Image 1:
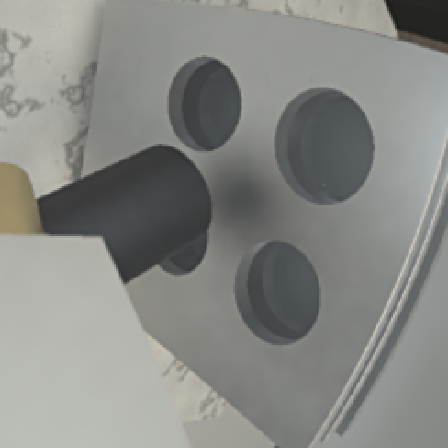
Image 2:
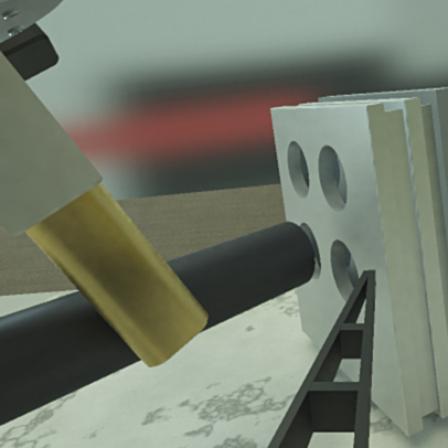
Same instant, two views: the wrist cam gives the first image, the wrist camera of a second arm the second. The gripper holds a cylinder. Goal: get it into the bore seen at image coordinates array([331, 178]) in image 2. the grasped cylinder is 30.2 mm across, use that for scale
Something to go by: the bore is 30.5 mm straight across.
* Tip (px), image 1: [173, 193]
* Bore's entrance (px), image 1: [275, 293]
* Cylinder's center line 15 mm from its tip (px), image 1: [136, 213]
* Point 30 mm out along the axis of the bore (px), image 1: [214, 315]
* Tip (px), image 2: [293, 253]
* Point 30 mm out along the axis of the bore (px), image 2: [266, 193]
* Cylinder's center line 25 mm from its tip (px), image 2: [247, 271]
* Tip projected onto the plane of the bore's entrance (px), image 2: [326, 243]
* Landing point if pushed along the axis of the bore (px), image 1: [208, 191]

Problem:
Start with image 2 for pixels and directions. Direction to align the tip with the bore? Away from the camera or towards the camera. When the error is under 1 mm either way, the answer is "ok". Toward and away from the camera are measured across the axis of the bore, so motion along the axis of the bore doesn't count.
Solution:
Towards

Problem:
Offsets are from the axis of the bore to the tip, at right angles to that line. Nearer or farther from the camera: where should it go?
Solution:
nearer

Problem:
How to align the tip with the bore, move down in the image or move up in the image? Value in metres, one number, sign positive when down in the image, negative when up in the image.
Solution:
-0.0283

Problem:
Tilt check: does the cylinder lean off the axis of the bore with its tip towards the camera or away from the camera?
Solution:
Away

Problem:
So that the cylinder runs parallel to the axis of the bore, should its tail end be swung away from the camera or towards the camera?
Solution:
Away

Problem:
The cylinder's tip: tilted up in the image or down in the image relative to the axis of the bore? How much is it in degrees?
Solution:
3.6° up

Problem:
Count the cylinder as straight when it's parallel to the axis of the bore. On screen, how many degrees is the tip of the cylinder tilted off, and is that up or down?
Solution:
3.6°, up

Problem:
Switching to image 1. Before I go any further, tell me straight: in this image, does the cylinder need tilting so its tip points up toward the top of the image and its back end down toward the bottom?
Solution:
No
